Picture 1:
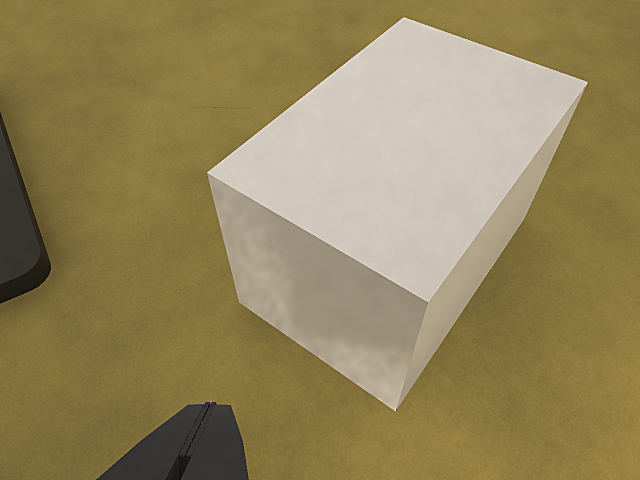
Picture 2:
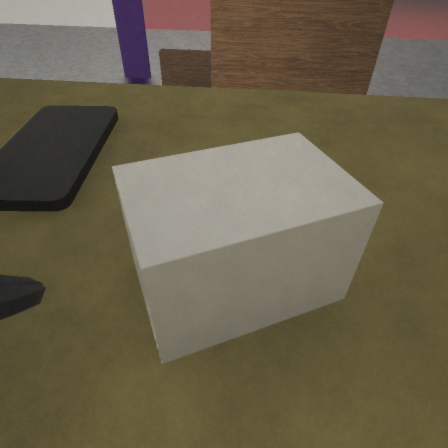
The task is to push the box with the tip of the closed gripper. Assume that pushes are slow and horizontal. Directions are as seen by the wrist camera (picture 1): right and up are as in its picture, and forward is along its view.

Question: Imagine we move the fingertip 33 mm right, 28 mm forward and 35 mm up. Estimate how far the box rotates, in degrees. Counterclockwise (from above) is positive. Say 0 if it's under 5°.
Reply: 0
